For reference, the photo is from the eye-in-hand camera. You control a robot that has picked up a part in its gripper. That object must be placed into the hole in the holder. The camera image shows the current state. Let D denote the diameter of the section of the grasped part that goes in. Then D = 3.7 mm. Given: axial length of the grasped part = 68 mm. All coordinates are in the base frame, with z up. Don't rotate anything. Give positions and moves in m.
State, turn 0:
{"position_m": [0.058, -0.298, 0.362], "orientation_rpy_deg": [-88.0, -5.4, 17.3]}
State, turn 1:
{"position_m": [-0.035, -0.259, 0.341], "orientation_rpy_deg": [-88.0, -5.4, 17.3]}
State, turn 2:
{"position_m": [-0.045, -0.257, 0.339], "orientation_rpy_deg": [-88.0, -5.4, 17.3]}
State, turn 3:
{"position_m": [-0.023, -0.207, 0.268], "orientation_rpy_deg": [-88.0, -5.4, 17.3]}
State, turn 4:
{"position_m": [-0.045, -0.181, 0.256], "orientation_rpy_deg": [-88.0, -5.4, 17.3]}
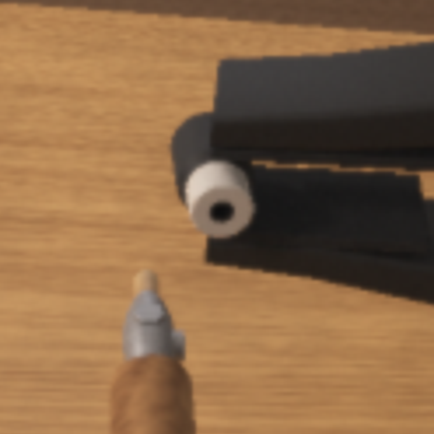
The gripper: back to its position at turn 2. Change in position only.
[0.000, -0.076, 0.083]
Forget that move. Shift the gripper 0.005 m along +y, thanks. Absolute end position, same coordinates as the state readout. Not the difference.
[-0.045, -0.176, 0.256]
